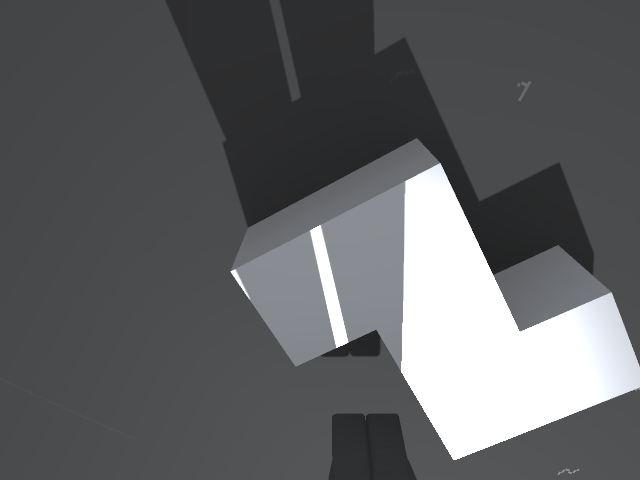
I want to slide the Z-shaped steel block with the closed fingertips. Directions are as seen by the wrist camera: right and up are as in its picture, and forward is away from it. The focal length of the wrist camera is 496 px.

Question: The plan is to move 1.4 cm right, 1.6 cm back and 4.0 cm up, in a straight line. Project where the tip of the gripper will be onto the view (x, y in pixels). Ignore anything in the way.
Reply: (431, 287)

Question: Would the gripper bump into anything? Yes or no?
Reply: Yes

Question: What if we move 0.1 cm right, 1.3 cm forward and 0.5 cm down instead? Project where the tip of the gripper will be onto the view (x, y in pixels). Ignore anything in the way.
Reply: (366, 431)

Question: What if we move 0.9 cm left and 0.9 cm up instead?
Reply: (330, 397)

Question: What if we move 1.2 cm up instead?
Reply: (364, 386)

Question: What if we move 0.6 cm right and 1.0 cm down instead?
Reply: (387, 465)
